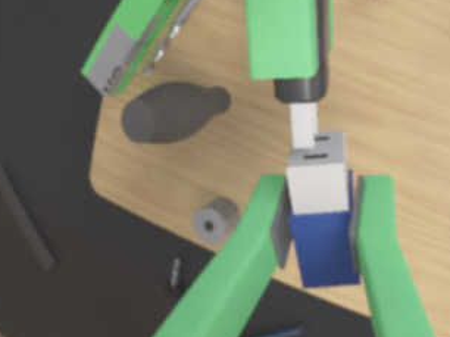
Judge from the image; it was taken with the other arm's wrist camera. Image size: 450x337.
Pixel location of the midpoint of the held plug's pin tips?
[306, 141]
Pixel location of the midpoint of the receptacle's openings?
[316, 147]
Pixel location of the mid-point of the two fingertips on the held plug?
[297, 59]
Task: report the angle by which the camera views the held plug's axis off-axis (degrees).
71 degrees
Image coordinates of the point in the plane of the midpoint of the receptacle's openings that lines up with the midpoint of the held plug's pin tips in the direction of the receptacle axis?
[307, 148]
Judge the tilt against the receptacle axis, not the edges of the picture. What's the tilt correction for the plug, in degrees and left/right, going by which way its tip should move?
3° right
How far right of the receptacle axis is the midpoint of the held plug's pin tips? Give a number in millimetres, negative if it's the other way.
-3
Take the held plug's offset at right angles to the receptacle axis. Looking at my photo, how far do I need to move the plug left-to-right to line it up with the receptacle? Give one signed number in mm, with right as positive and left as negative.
+3 mm
